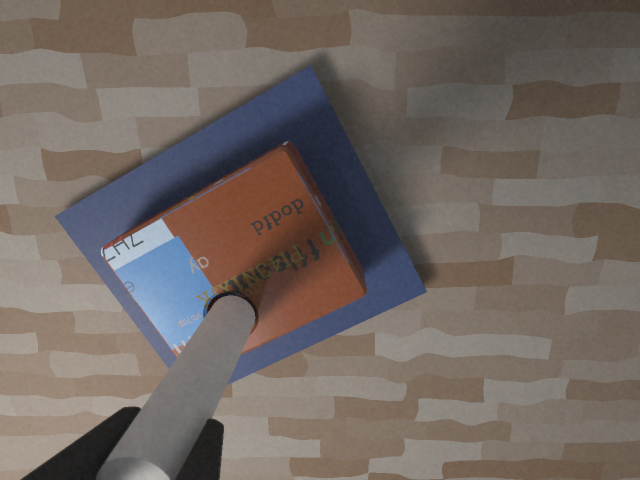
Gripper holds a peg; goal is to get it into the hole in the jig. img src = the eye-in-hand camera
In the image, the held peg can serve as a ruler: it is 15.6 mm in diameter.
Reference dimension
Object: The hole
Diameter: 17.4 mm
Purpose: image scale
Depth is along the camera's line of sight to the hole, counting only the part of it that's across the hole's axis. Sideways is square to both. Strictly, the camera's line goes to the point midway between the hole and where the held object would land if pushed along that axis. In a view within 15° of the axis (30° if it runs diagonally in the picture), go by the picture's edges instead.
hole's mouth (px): (230, 315)
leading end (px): (233, 316)
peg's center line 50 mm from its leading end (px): (177, 415)
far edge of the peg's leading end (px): (225, 333)
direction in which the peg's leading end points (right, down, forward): [0.08, -0.30, 0.95]

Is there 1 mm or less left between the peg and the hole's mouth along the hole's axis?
yes
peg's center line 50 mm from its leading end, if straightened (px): (188, 416)
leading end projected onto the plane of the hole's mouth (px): (233, 315)

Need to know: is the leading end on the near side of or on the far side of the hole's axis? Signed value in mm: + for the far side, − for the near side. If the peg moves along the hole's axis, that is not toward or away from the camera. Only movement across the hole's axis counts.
-1

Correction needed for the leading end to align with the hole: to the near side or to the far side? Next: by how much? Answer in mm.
far side, 1 mm
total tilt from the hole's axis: 2.9°
